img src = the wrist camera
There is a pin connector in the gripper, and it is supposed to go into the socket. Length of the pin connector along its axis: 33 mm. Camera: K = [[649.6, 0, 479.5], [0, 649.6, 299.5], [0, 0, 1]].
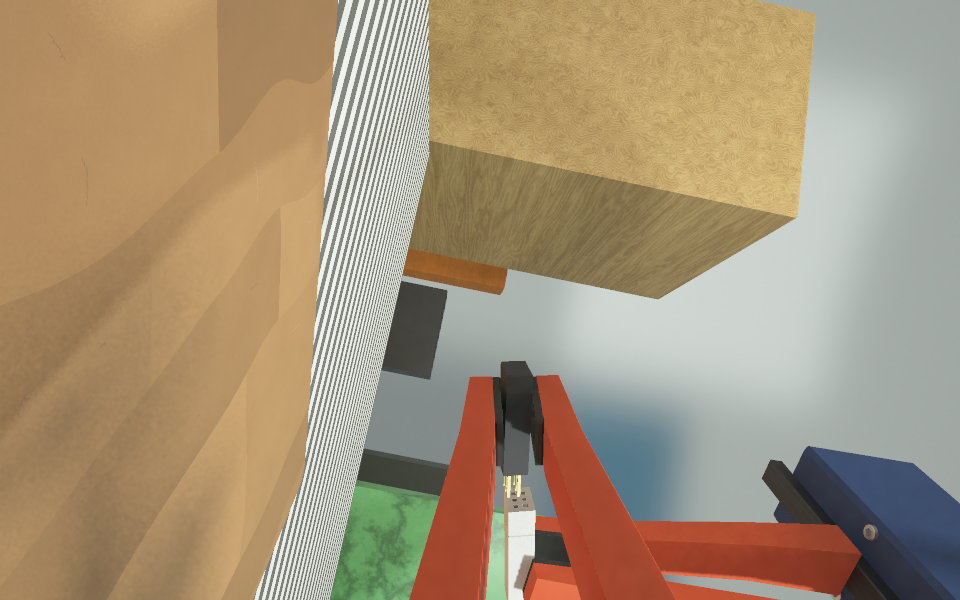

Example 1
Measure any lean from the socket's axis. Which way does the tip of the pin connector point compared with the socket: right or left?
Left
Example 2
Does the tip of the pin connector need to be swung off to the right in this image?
Yes.
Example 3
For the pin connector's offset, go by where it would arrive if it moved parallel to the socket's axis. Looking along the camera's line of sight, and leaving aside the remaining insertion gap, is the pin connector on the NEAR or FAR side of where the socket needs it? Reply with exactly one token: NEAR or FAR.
NEAR
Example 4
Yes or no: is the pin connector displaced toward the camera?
Yes
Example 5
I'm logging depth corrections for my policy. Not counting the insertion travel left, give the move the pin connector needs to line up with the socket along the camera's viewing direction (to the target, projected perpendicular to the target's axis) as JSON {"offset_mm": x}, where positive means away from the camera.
{"offset_mm": 6.9}
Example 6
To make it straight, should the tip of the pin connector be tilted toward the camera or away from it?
The tip should be tilted 5° away from the camera.
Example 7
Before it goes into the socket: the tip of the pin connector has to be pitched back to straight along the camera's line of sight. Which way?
Away from the lens
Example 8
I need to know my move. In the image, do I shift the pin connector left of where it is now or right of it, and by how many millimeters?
Right of it, 2.1 mm
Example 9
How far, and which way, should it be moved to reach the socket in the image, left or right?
2.1 mm right
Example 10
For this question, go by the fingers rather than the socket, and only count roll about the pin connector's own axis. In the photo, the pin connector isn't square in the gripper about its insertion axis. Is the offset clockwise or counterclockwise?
Counterclockwise
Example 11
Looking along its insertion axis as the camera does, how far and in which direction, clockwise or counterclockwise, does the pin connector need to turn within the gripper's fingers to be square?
It needs to turn 8° clockwise in the fingers.
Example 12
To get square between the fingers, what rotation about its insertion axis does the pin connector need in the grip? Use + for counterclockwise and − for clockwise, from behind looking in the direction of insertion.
-8°
